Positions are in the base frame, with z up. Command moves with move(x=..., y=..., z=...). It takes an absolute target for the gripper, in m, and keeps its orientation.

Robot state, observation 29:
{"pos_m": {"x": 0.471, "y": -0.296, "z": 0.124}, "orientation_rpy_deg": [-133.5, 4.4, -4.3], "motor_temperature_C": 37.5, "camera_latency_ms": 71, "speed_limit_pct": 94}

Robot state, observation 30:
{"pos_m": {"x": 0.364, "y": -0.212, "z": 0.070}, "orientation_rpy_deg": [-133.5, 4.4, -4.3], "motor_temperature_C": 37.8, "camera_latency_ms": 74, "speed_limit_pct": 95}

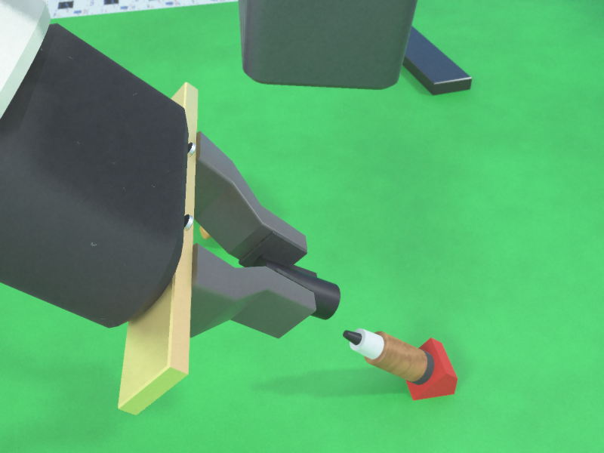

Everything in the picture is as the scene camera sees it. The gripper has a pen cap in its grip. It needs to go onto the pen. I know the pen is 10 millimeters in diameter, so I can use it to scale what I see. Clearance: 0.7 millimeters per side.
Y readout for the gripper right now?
-0.212

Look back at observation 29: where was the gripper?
{"x": 0.471, "y": -0.296, "z": 0.124}
